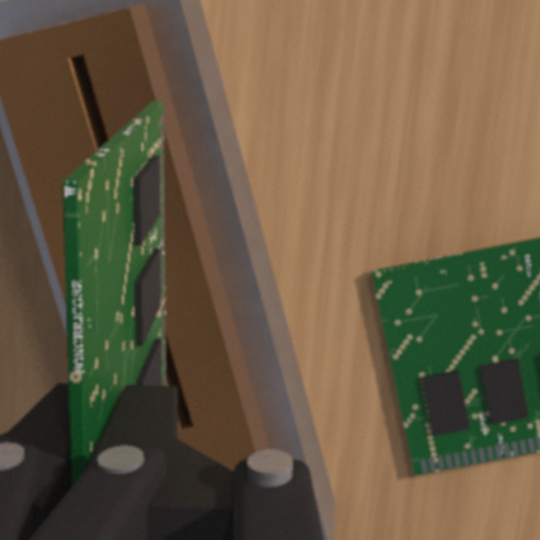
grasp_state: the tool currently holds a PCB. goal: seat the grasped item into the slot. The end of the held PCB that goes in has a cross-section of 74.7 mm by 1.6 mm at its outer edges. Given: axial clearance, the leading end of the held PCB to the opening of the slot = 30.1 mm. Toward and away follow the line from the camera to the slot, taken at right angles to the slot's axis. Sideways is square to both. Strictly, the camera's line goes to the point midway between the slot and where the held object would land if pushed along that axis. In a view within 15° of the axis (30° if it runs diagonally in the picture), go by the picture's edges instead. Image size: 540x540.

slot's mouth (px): (133, 250)
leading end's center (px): (160, 331)
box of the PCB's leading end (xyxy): [153, 111, 167, 533]
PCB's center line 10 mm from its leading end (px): (149, 357)
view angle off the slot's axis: 22°
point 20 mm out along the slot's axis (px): (108, 286)
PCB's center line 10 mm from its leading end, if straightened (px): (148, 357)
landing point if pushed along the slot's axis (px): (190, 269)
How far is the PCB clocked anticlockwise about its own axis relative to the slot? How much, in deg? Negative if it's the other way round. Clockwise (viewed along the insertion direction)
-15
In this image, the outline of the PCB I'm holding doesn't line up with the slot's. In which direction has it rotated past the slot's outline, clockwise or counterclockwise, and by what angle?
Clockwise, 15°.
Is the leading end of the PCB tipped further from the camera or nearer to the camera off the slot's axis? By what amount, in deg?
further, 1°
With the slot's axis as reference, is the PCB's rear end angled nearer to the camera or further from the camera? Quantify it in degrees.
nearer, 1°
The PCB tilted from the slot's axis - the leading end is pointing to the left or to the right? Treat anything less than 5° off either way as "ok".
ok
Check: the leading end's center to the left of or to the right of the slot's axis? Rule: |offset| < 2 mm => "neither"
right
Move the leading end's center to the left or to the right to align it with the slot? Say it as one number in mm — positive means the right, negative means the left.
-11.1
